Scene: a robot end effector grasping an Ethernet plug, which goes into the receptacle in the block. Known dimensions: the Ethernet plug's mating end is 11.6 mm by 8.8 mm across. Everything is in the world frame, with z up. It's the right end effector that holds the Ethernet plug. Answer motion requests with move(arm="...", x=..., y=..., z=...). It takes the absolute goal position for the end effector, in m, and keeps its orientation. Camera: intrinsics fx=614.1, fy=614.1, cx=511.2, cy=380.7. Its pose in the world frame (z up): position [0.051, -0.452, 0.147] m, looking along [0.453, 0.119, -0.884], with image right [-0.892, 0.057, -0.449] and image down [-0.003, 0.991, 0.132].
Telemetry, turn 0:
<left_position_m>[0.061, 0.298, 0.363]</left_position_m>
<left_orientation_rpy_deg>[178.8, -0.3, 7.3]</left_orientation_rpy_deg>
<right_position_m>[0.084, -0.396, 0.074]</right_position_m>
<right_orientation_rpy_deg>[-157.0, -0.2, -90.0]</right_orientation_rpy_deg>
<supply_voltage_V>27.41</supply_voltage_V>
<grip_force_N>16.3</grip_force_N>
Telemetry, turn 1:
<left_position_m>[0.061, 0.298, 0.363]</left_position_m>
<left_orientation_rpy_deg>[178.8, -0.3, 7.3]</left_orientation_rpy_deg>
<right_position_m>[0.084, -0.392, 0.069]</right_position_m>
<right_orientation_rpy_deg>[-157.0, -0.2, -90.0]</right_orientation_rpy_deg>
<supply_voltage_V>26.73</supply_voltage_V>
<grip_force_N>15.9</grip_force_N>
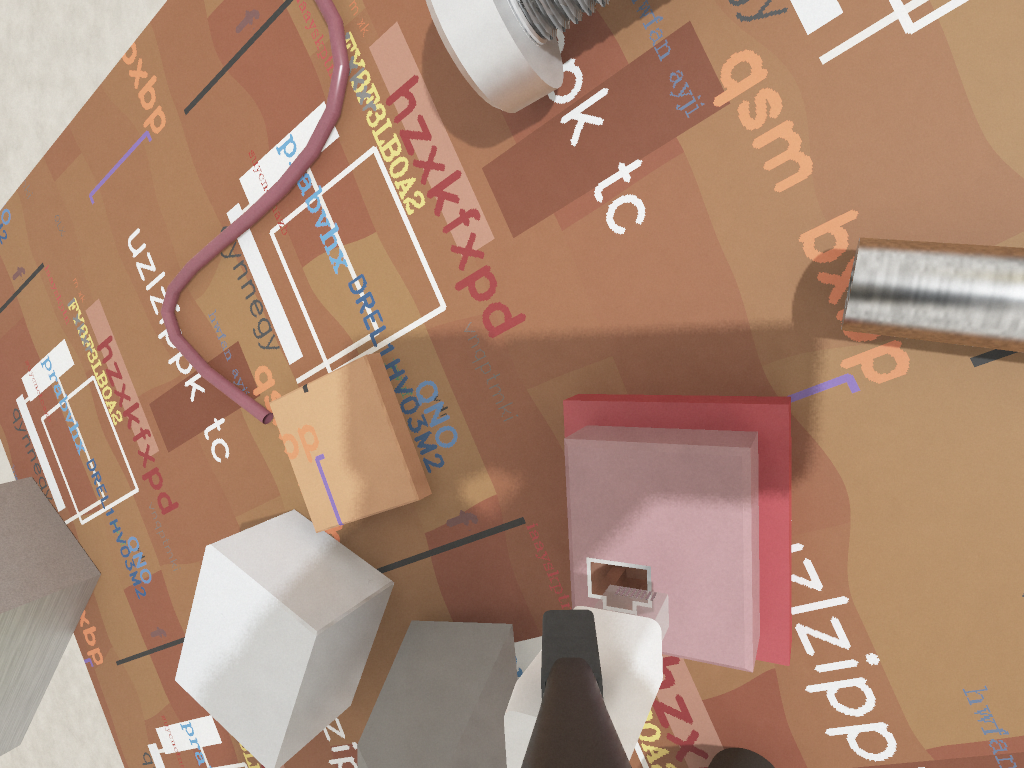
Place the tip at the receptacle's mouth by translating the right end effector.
move(arm="right", x=0.091, y=-0.392, z=0.061)
